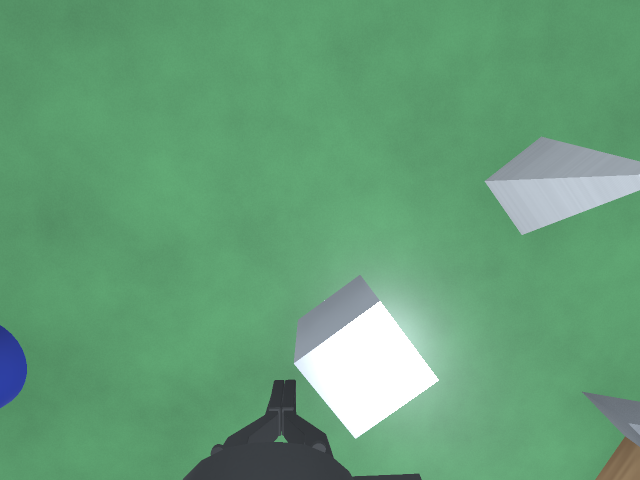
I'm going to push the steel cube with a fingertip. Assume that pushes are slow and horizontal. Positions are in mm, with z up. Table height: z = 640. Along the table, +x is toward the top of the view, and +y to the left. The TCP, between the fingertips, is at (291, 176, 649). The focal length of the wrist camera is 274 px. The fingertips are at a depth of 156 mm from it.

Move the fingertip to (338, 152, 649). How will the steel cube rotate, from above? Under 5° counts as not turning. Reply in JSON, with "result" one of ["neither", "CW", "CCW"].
{"result": "CW"}
